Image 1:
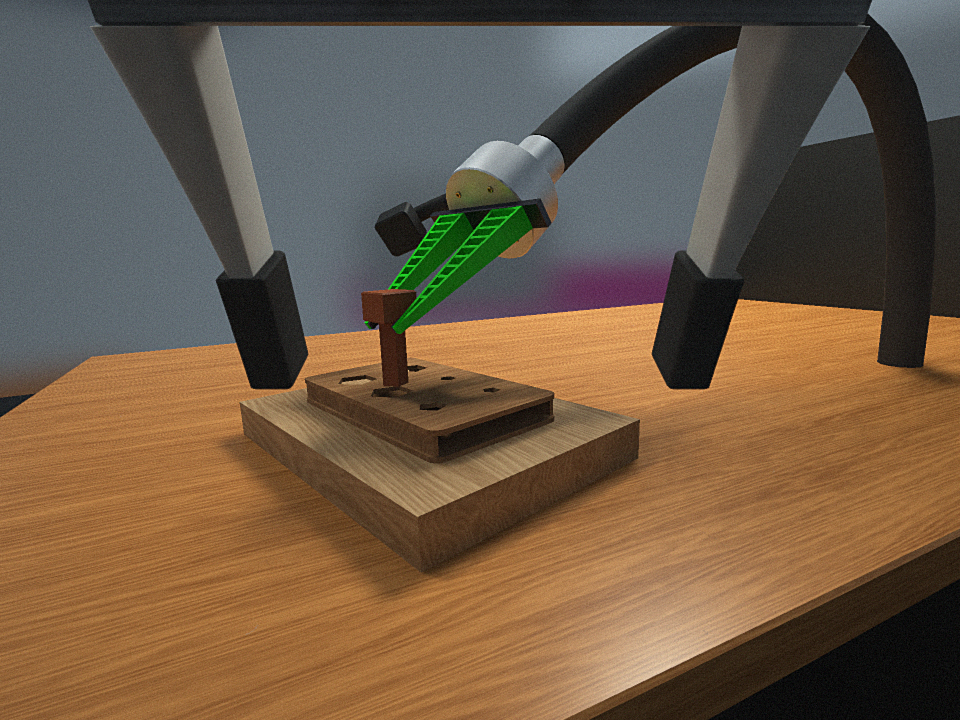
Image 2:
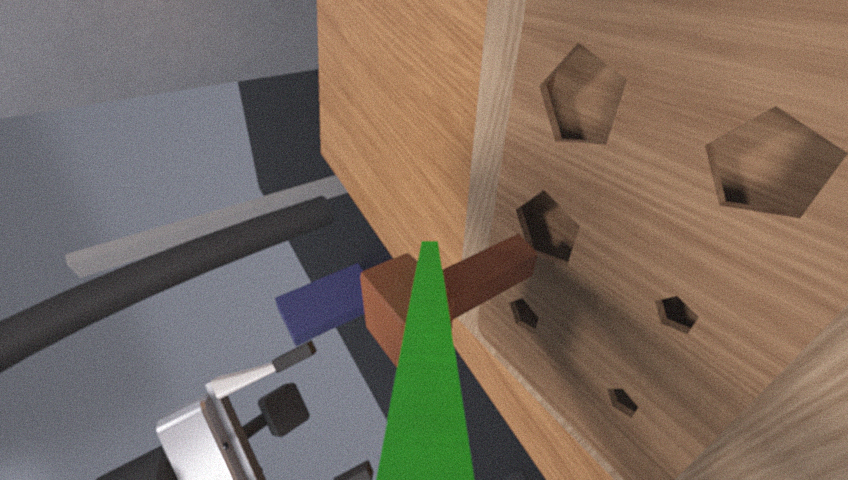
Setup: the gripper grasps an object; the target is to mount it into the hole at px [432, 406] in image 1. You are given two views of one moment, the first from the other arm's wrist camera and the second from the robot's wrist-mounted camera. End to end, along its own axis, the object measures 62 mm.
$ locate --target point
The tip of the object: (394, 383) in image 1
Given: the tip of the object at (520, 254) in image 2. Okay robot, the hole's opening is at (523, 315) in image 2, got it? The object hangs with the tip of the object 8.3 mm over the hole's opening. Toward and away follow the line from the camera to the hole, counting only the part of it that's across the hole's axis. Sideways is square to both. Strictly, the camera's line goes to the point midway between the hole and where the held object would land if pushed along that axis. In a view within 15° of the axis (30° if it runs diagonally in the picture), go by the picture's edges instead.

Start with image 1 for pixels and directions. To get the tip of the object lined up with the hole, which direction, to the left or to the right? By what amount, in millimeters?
right, 22.9 mm
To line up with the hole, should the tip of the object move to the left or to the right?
right
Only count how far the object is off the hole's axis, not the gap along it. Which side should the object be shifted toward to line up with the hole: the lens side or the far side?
the lens side
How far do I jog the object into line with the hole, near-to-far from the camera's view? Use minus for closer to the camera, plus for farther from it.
-30.7 mm
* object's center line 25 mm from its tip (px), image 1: (392, 347)
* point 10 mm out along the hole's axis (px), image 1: (431, 390)
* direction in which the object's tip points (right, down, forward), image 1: [0.03, 0.98, 0.21]
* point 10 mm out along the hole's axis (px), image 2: (507, 325)
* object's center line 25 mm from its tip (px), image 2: (471, 280)
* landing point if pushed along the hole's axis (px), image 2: (535, 247)
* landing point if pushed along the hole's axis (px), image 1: (395, 395)
